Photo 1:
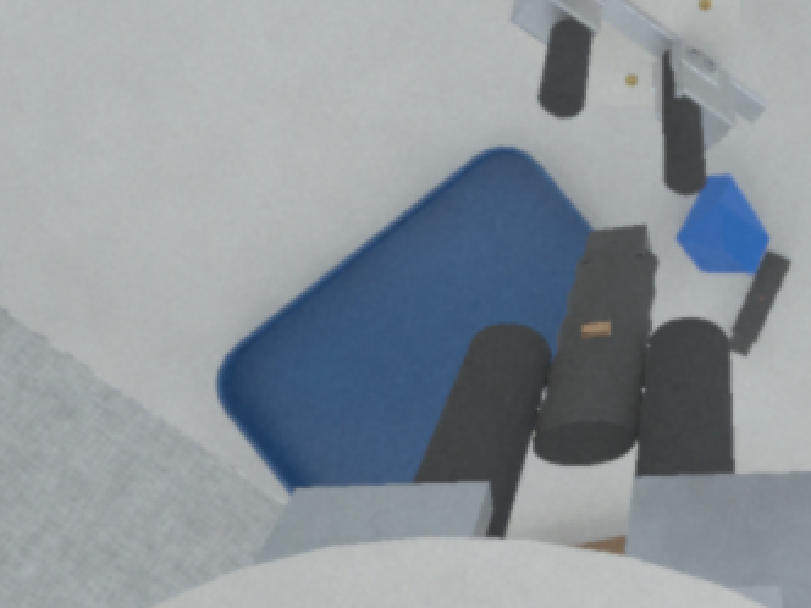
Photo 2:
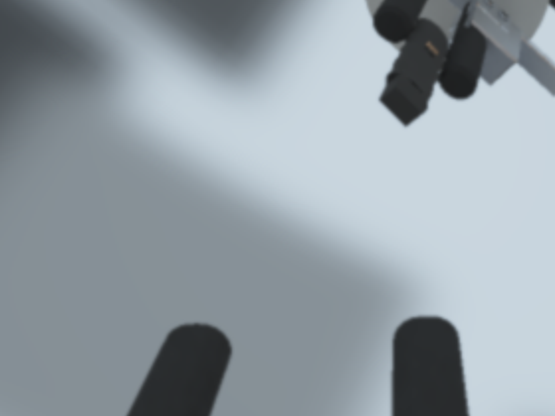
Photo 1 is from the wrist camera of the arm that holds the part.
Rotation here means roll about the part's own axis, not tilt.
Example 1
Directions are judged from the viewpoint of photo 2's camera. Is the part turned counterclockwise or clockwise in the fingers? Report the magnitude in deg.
clockwise, 6°

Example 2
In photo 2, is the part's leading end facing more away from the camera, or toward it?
toward
